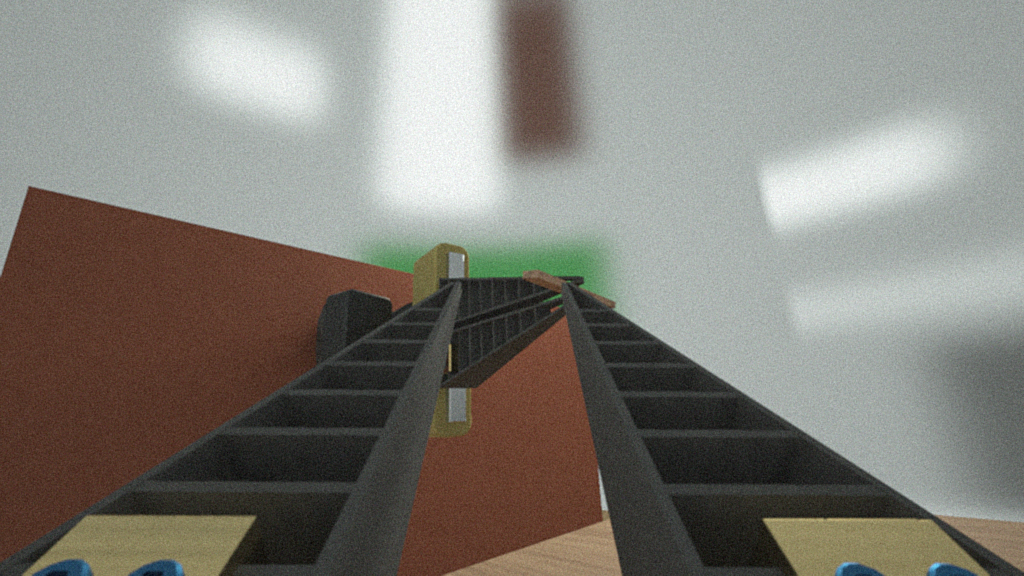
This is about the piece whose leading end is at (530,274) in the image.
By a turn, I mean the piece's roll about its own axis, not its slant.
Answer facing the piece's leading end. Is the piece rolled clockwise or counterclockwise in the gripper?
Clockwise

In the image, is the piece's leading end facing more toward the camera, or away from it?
Toward

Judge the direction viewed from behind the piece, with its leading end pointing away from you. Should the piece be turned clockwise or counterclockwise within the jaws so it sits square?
Clockwise
